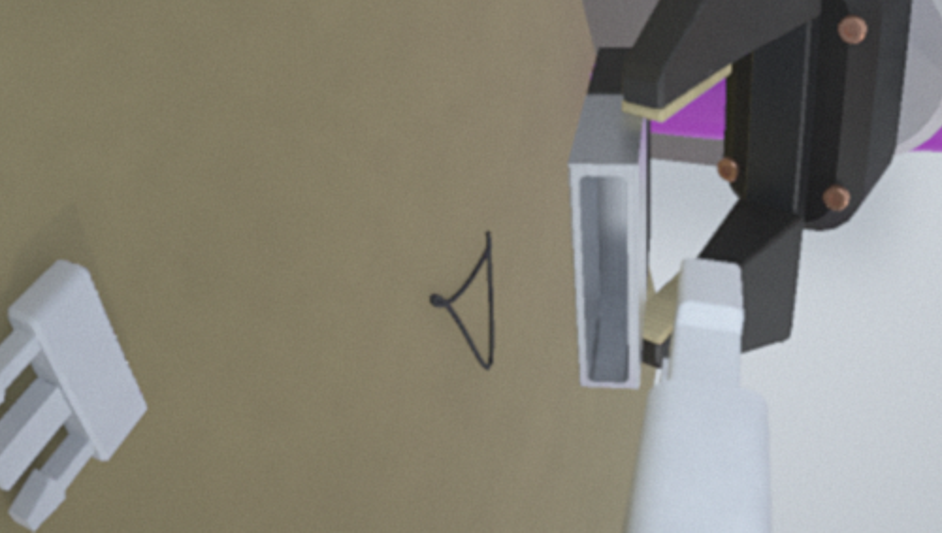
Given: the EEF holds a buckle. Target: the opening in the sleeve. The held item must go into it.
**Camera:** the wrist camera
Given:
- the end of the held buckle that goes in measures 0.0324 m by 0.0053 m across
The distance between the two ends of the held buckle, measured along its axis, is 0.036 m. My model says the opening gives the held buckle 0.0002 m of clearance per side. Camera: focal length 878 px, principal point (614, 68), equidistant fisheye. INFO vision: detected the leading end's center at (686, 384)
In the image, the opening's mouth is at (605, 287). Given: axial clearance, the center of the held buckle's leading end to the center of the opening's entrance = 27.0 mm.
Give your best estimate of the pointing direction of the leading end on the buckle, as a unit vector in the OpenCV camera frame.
[0.12, -0.33, 0.94]
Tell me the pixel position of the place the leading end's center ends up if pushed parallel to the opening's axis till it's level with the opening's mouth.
(687, 237)
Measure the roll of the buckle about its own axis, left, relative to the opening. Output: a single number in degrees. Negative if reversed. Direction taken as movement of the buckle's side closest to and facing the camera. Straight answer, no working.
-7
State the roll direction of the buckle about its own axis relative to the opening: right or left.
Right
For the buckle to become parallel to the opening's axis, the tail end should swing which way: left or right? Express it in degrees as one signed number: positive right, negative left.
3
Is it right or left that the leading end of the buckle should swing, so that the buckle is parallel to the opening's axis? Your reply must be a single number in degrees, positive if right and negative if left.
-3
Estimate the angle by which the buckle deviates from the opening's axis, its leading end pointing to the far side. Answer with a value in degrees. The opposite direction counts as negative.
2
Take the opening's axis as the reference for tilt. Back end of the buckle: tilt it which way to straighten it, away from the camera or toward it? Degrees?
Away from the camera, 2°
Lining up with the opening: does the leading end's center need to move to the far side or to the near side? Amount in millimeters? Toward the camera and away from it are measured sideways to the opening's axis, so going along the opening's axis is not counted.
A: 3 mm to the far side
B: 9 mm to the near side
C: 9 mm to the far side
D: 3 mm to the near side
C
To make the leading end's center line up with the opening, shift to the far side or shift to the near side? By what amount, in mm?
Far side, 9 mm
